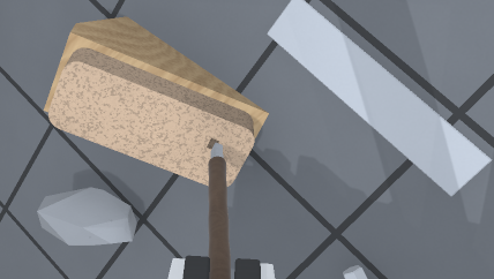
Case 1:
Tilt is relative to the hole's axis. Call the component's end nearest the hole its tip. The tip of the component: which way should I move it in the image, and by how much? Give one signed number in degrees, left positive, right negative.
-2°
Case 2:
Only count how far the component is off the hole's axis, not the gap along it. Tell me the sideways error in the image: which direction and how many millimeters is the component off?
Right, 1.3 mm
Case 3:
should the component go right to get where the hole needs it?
no
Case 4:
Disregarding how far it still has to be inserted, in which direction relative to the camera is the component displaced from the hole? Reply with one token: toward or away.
away
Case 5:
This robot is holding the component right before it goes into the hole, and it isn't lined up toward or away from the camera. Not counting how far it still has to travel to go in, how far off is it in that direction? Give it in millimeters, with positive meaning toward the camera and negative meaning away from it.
-1.1 mm
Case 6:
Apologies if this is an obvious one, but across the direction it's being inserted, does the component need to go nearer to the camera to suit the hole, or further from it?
nearer
